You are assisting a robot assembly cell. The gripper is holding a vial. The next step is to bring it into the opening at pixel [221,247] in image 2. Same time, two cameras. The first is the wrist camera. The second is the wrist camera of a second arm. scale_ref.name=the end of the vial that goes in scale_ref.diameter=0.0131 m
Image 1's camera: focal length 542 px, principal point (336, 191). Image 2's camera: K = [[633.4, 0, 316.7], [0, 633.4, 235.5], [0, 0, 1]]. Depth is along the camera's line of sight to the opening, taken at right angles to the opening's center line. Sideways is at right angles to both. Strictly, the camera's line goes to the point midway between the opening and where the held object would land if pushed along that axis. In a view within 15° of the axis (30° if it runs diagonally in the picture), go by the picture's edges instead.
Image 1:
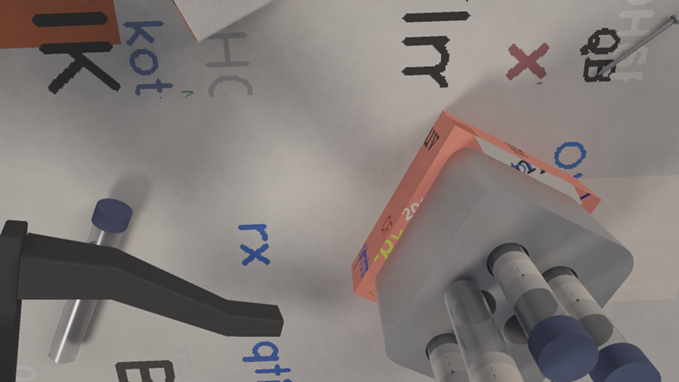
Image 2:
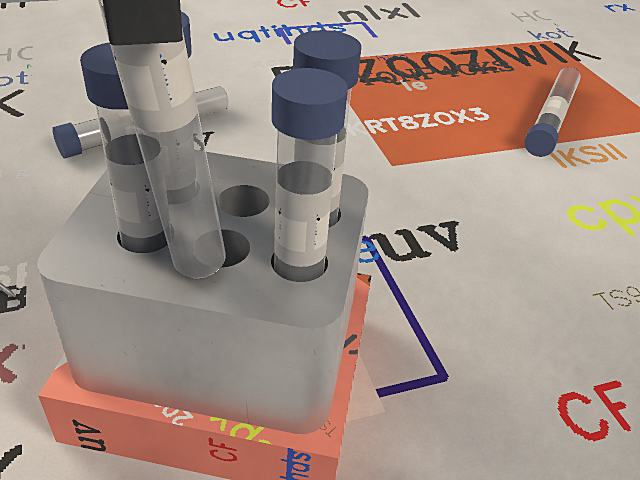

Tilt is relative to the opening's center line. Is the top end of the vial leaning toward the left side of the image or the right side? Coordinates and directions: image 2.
Left side
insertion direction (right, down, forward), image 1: [-0.02, -0.39, 0.92]
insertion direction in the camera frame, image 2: [-0.06, 0.75, 0.66]
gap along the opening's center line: 0.0020 m
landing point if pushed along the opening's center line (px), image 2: (200, 266)
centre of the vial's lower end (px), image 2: (200, 260)
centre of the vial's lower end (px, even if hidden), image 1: (462, 295)
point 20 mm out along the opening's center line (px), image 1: (491, 343)
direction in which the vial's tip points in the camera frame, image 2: [0.03, 0.69, 0.72]

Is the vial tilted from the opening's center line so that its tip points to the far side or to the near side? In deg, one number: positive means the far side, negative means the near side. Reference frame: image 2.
4

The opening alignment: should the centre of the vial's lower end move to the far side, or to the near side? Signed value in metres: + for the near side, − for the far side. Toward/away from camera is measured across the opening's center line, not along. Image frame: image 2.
-0.0064

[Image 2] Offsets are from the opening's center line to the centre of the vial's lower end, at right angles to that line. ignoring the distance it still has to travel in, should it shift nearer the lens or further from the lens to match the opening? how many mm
further from the lens, 6.4 mm
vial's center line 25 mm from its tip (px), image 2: (182, 186)
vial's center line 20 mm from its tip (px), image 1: (474, 325)
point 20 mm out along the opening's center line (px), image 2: (218, 186)
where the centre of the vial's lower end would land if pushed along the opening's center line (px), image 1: (461, 292)
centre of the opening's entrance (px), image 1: (475, 307)

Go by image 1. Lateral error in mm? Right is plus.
-2.6 mm

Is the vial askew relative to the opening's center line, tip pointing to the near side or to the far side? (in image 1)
far side

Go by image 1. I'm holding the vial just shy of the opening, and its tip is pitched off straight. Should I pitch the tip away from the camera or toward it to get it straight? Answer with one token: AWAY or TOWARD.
TOWARD

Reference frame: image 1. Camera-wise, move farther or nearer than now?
Farther

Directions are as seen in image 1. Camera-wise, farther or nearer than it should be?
Nearer
